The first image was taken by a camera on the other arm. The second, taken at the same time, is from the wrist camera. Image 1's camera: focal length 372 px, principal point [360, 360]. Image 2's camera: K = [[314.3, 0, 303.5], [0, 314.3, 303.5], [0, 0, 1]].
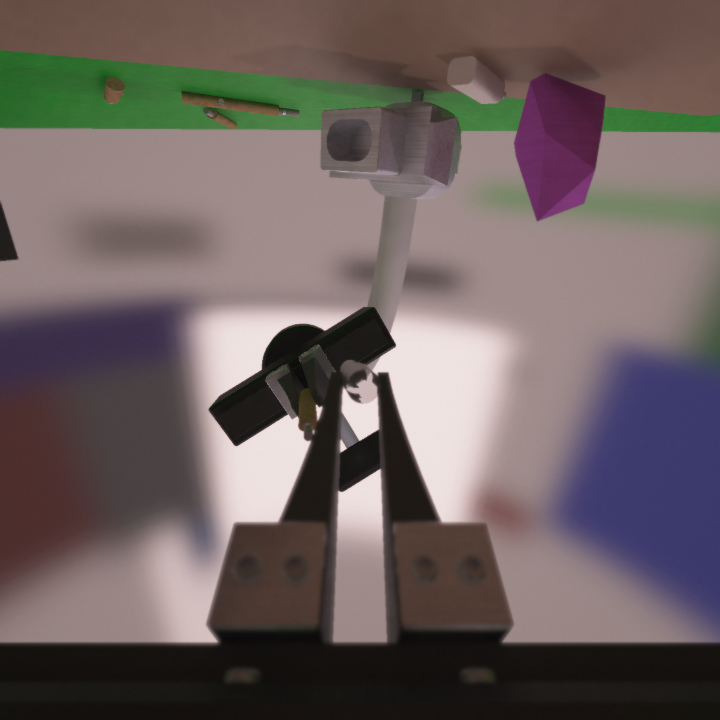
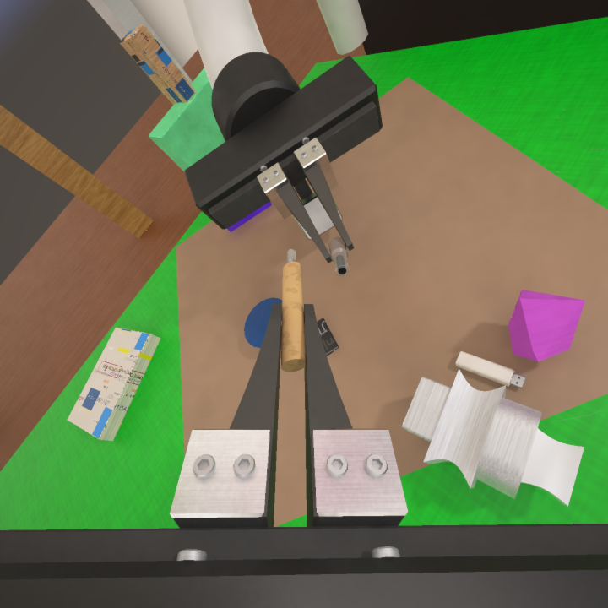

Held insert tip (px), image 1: [308, 436]
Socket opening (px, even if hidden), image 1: [350, 369]
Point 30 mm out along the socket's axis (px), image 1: [341, 358]
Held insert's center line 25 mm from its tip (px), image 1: [307, 418]
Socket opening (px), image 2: [342, 271]
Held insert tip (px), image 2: [291, 252]
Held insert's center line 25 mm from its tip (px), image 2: [292, 281]
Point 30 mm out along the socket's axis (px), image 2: [349, 305]
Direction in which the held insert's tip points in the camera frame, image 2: [-0.04, -0.64, 0.76]
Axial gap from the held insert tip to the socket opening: 9 mm
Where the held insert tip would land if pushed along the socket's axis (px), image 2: [291, 244]
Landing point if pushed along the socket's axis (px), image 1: [309, 444]
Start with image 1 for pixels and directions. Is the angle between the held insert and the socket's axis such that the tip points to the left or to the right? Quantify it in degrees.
1 degree left
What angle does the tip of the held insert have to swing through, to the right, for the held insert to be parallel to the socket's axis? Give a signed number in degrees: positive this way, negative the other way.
1
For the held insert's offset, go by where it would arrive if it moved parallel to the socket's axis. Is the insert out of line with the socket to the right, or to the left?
left
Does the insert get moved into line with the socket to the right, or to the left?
right
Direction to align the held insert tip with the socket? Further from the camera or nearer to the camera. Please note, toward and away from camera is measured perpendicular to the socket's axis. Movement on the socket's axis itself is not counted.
Nearer
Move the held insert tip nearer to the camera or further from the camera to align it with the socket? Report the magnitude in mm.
24 mm nearer
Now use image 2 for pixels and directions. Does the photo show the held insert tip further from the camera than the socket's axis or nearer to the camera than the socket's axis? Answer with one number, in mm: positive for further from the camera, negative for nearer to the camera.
-21
